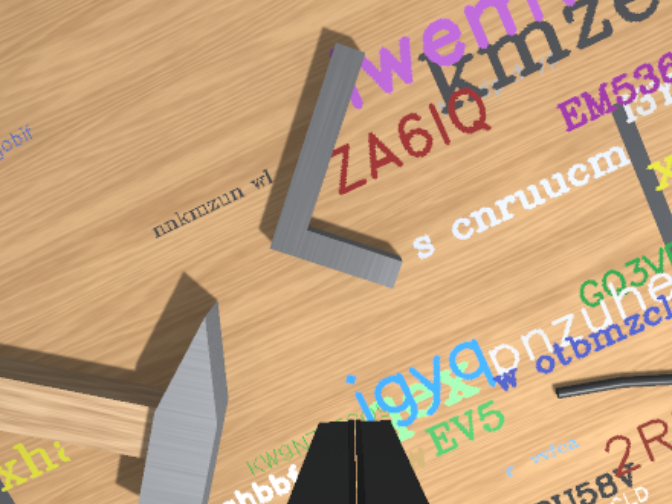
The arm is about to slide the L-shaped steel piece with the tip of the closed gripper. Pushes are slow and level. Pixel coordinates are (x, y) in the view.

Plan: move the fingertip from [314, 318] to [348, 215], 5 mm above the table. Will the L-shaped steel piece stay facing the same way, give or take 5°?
No.
